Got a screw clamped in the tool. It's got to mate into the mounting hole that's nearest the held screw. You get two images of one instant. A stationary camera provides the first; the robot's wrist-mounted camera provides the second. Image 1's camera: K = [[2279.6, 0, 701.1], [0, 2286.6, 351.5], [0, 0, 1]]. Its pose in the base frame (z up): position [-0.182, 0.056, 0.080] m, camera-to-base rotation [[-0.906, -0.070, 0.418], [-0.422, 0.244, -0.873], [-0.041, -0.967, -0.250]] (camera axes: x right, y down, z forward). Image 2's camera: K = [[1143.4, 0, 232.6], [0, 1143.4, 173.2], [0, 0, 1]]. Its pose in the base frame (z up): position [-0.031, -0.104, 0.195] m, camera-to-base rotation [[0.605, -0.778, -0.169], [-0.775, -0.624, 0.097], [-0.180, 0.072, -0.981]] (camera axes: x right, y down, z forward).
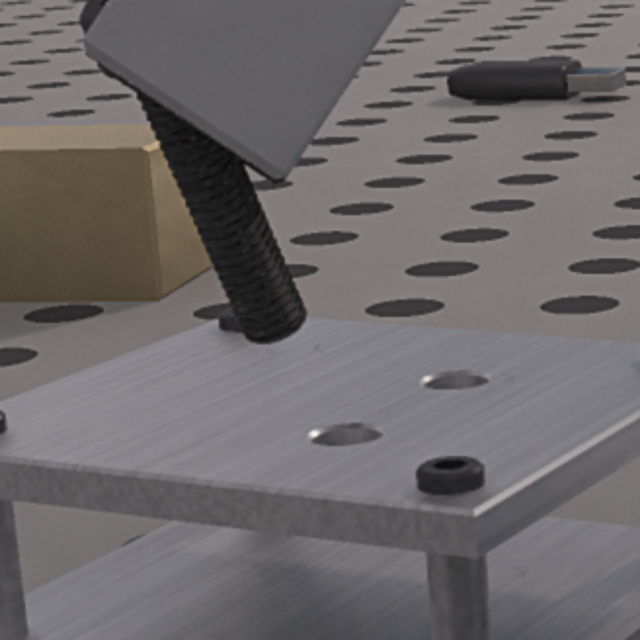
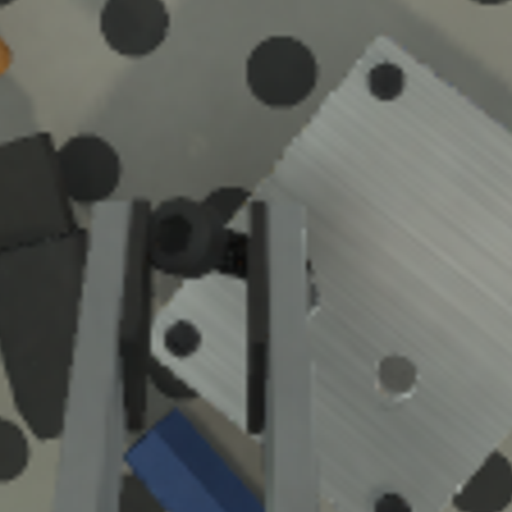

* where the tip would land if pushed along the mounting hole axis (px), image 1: x=286, y=437
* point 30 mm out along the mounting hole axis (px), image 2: x=268, y=338
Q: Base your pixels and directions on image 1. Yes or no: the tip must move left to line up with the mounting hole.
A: no
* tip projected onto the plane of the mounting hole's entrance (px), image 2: x=303, y=262
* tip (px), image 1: x=276, y=325
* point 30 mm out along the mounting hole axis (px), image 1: x=318, y=97
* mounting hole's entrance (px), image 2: x=297, y=296
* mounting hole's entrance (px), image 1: x=346, y=434
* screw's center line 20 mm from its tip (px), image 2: x=227, y=251
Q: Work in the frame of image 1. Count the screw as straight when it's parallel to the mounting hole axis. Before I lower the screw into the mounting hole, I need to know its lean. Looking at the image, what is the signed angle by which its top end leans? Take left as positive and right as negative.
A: 15°
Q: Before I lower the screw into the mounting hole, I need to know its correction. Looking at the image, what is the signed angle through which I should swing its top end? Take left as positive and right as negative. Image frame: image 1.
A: -15°
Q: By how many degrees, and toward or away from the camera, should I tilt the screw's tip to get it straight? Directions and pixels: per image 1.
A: 20 degrees, toward the camera.
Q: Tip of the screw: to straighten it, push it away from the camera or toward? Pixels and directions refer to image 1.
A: Toward
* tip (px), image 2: x=294, y=273
